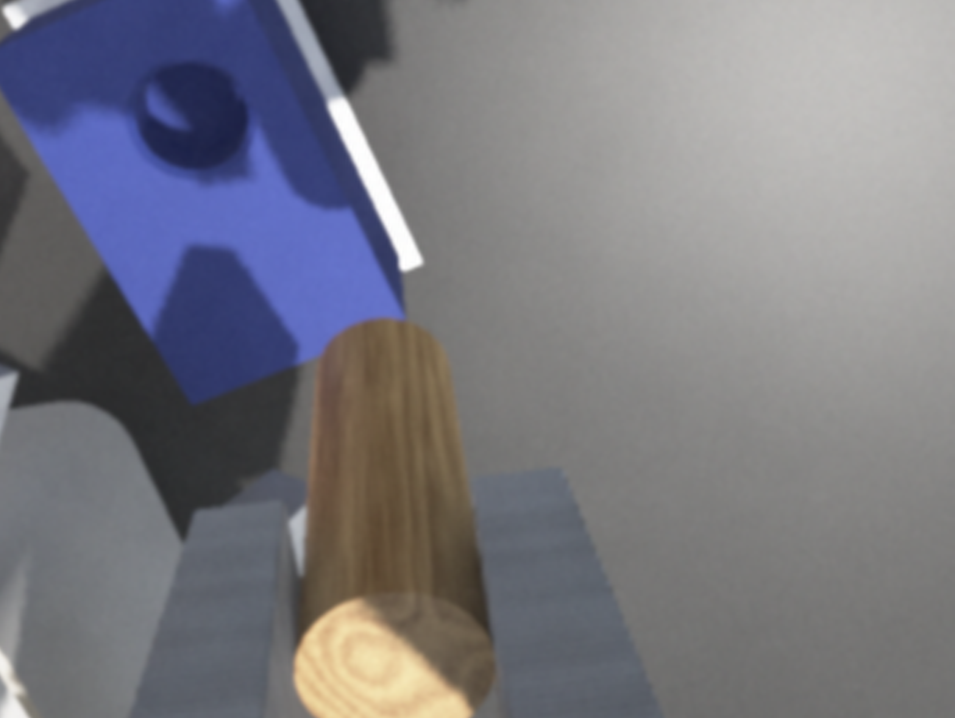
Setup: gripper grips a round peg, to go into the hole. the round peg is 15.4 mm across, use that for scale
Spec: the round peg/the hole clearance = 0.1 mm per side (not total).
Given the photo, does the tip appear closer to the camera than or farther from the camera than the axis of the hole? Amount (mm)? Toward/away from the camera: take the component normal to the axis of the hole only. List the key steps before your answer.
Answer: Tip at (383, 377), hole at (191, 120)
Gap along the axis ≈ 35.3 mm
Pushed straight in, it lands at (378, 243)
Its miss has a component of 90.1 px farther from the camera
Scale that way ≈ 6.55 px/mm
Offset = 90.1 / 6.55 = 13.8 mm
Answer: Farther, 13.8 mm
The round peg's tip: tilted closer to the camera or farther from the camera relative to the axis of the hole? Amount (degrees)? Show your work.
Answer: If it were straight, the round peg would be seen about 33° from end-on
It's seen about 32° from end-on
Its tail end leans 33 - 32 = 1° closer to the camera, so its tip points farther from the camera
Answer: Farther, 1°
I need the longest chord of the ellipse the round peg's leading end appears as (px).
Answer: 135 px
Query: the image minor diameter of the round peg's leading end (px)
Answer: 115 px
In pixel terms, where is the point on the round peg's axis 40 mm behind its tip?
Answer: (395, 653)
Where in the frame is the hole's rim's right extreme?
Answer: (247, 130)
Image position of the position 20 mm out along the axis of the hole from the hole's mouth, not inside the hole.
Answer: (165, 173)
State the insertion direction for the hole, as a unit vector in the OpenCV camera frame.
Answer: [-0.03, -0.39, 0.92]
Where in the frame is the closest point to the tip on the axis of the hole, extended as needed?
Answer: (140, 226)
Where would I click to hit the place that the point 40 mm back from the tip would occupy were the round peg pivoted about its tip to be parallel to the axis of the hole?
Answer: (394, 657)
